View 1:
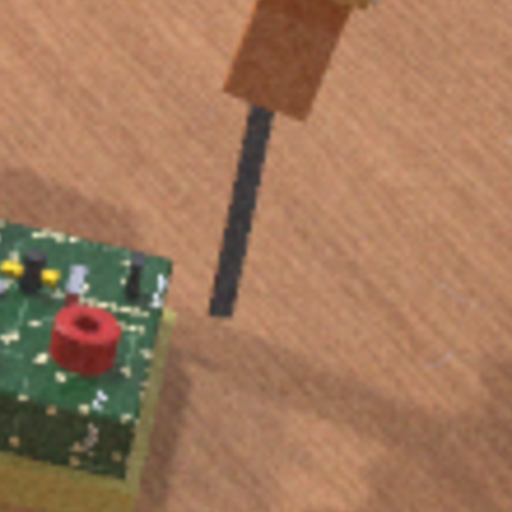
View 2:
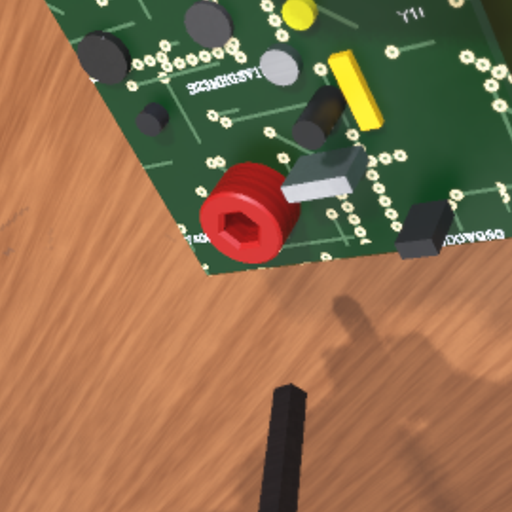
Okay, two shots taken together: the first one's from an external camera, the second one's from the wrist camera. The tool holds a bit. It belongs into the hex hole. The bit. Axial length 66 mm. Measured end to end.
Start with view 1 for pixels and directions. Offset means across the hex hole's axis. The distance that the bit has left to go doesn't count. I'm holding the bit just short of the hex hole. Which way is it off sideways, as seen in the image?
Right.

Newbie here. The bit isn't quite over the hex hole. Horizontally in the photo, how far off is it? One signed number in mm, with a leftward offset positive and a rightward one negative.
-23.4 mm

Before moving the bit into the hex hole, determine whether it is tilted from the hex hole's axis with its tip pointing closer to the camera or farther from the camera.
closer

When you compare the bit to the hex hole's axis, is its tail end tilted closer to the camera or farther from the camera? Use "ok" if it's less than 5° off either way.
farther

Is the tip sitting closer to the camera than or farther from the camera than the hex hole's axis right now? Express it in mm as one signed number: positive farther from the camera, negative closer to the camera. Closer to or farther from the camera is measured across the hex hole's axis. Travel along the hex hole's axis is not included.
-0.1
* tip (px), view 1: [219, 316]
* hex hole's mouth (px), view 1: [88, 322]
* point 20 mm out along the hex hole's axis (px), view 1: [106, 234]
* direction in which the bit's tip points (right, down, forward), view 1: [-0.16, 0.97, 0.19]
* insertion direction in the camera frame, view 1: [-0.10, 0.86, 0.50]
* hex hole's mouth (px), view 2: [239, 230]
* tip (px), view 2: [289, 396]
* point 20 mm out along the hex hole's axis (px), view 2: [174, 331]
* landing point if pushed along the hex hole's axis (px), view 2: [309, 356]
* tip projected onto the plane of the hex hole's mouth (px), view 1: [211, 351]

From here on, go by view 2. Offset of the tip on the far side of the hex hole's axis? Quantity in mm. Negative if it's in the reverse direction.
15.8
